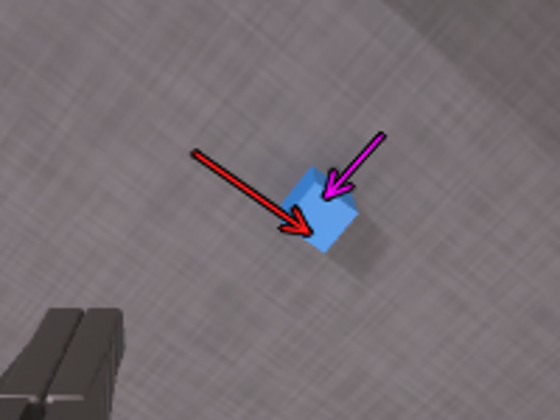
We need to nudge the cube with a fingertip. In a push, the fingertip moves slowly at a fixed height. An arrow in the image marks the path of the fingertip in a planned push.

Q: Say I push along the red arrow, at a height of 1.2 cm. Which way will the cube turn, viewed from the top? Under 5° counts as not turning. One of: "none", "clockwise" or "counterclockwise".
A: counterclockwise
